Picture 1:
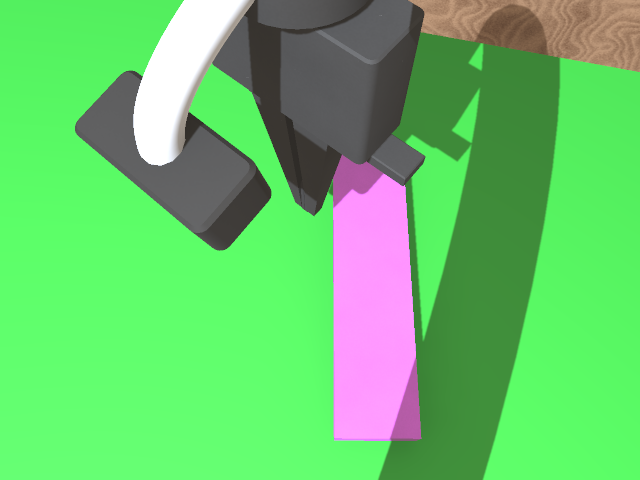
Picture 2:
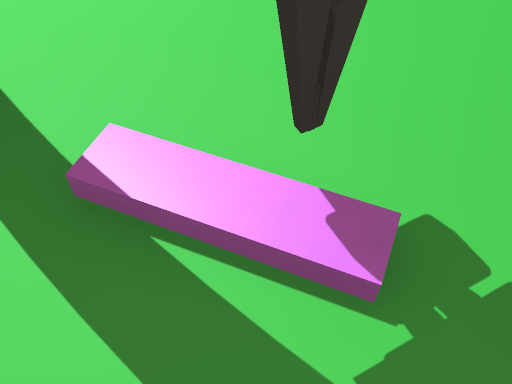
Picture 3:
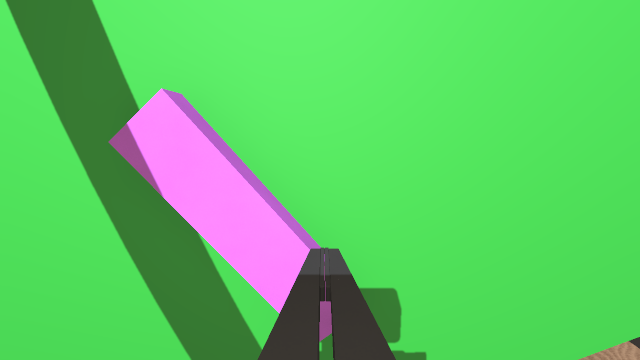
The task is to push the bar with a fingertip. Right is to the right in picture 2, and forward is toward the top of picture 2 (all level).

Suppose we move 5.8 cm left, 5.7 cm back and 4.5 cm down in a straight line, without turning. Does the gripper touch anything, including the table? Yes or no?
Yes
